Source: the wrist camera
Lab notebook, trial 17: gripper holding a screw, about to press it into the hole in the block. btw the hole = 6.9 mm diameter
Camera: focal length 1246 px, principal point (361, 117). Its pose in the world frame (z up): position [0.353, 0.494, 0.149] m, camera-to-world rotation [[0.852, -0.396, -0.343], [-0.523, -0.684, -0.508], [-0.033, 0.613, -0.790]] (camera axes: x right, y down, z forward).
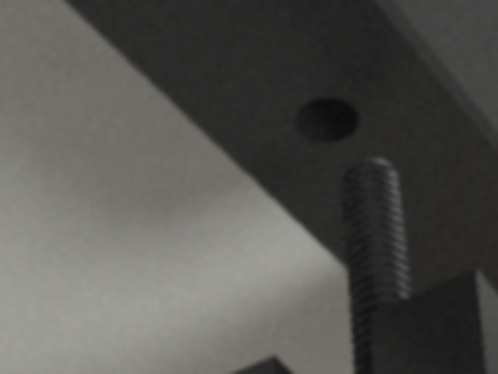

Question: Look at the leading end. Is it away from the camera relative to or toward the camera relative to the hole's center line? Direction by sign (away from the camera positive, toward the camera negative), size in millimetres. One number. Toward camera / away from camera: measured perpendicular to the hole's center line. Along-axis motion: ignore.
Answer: 1.4

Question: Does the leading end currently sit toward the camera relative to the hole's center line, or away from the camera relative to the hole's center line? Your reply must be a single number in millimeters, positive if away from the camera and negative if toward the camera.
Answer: 1.4

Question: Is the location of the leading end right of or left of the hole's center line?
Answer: right

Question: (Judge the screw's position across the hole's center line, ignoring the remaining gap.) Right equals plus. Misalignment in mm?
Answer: 3.9 mm

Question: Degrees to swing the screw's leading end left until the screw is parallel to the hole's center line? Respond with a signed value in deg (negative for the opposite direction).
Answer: -0.9

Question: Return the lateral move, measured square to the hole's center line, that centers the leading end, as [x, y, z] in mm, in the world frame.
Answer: [-2.7, 3.2, 0.5]

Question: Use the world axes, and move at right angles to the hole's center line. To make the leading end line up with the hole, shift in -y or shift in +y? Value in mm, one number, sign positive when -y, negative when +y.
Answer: -3.2

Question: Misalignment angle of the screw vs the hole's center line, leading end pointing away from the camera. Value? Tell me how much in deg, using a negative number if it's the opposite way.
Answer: 1.8

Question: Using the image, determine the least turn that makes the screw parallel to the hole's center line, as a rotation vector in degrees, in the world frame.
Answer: [1, -2, 0]

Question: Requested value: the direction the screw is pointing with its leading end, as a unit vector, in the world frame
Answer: [-0.03, 0.14, -0.99]
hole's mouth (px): (327, 120)
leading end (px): (368, 175)
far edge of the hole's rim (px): (328, 143)
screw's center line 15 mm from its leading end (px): (379, 291)
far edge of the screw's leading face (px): (369, 194)
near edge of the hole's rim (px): (325, 97)
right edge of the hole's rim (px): (359, 118)
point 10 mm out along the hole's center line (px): (330, 192)
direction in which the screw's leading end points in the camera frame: [-0.06, -0.69, 0.72]
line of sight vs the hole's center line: 45.6 deg
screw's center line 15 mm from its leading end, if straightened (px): (376, 295)
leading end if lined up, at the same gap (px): (329, 168)
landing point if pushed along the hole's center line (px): (365, 128)
